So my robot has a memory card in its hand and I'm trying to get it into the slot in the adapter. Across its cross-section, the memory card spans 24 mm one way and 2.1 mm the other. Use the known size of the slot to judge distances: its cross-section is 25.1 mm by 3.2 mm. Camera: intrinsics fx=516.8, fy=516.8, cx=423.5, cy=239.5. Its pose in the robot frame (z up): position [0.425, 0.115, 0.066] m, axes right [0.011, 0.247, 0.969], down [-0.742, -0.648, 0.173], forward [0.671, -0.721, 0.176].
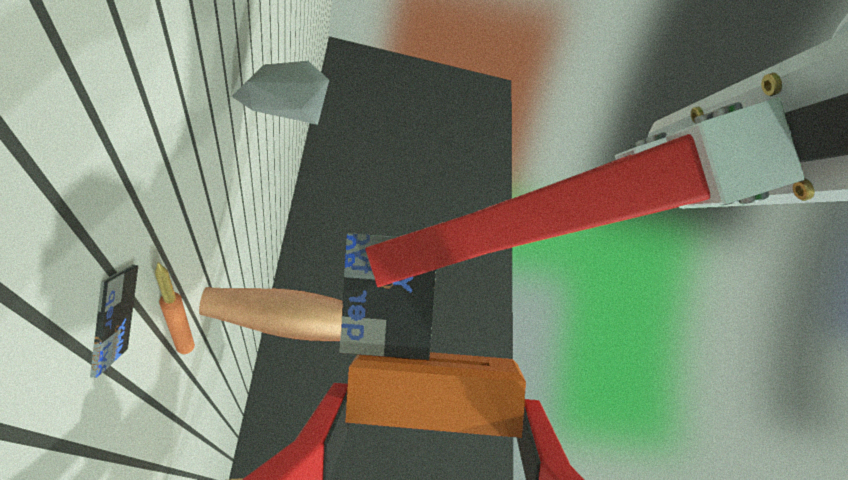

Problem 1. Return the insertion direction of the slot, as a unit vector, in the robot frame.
[-0.71, -0.69, 0.11]
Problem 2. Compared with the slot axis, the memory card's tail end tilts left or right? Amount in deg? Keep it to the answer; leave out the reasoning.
0°
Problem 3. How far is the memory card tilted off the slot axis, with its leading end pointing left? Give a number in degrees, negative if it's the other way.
0
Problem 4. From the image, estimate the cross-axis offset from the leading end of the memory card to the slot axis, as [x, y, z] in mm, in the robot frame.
[-0.6, 3.0, 15.1]
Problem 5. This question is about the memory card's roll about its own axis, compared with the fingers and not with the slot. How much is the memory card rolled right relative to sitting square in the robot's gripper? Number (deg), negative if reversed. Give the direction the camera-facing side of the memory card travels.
0
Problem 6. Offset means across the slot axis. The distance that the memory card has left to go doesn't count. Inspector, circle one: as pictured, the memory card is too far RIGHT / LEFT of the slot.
Left
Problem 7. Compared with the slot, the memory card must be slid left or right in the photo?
Right
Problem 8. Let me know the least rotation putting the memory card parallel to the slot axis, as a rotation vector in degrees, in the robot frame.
[0, 0, 0]
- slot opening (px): (442, 360)
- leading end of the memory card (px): (384, 355)
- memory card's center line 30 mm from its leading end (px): (392, 243)
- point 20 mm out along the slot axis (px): (447, 286)
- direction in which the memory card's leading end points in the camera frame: [-0.07, 1.00, 0.04]
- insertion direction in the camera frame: [-0.07, 1.00, 0.04]
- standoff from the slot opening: 0.2 mm
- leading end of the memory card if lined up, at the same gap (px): (442, 359)
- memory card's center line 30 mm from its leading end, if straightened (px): (392, 243)
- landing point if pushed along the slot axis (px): (384, 356)
